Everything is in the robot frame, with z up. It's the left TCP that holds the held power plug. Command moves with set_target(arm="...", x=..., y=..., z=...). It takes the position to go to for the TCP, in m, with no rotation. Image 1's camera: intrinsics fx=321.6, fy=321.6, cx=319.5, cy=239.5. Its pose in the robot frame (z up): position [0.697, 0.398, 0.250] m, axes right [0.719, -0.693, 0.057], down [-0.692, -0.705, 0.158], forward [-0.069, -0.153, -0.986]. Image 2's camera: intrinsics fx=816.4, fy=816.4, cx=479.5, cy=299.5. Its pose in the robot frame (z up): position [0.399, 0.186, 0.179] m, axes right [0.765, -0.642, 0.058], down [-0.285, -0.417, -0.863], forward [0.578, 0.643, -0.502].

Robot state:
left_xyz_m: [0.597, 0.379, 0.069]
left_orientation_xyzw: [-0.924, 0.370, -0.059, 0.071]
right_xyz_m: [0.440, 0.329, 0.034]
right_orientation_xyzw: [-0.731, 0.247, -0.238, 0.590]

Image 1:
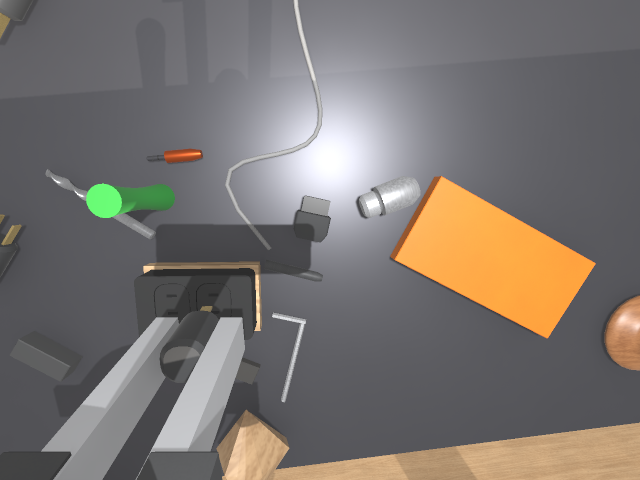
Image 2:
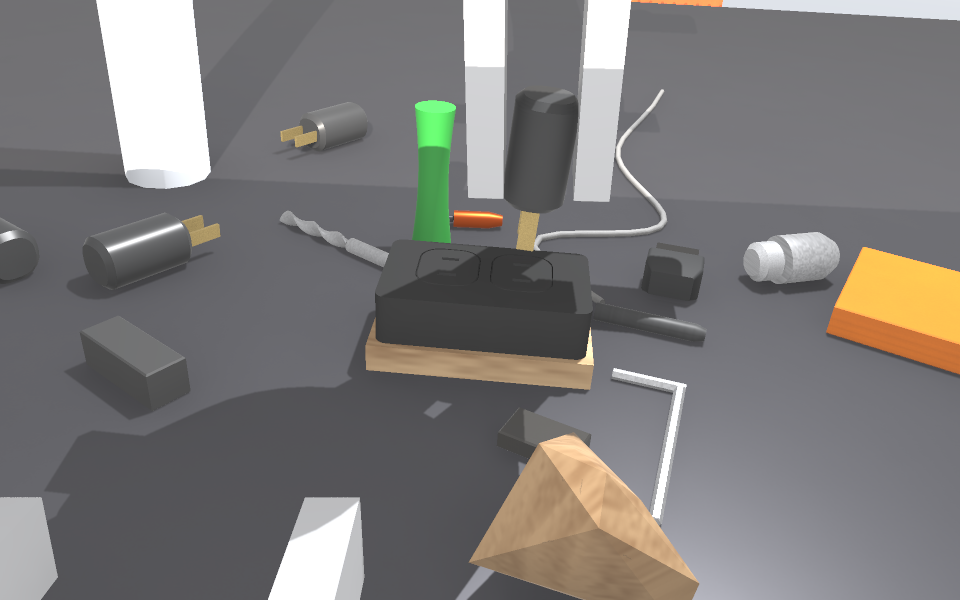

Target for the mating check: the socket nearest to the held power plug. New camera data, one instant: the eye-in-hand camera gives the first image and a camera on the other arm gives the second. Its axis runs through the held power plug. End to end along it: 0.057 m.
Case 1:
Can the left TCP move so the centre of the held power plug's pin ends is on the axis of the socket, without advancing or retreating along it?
set_target(arm="left", x=0.599, y=0.381, z=0.069)
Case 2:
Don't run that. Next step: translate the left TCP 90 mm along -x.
set_target(arm="left", x=0.507, y=0.379, z=0.069)
